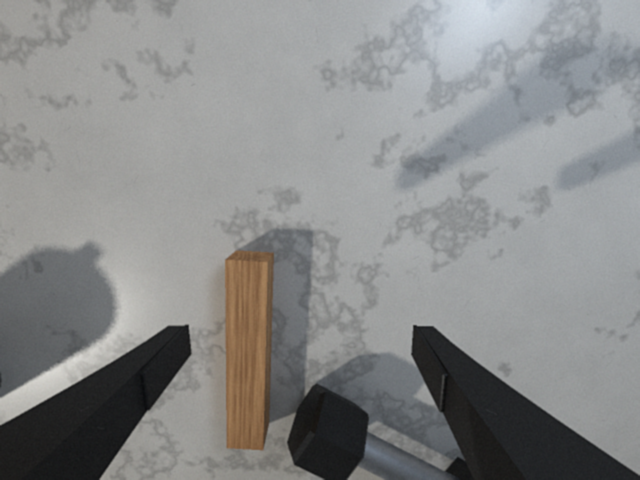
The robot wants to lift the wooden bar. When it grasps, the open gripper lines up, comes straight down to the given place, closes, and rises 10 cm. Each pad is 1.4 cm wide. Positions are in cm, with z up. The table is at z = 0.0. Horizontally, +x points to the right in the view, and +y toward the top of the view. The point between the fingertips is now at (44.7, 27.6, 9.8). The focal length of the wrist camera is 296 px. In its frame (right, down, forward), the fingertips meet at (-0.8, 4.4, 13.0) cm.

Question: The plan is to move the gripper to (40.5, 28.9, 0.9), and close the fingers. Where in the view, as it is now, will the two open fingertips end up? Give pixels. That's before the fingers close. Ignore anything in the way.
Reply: (185, 257) and (319, 257)

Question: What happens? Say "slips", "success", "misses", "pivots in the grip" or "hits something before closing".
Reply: success
